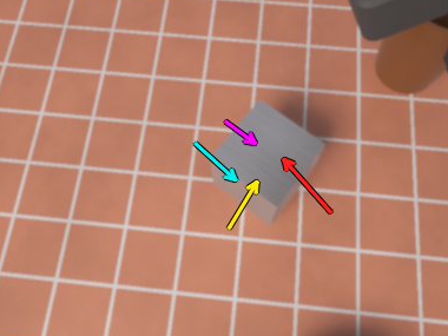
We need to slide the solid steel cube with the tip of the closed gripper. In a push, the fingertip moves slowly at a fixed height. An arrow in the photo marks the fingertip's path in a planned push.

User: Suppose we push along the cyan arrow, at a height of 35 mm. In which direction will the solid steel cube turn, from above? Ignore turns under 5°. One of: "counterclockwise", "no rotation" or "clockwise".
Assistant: counterclockwise
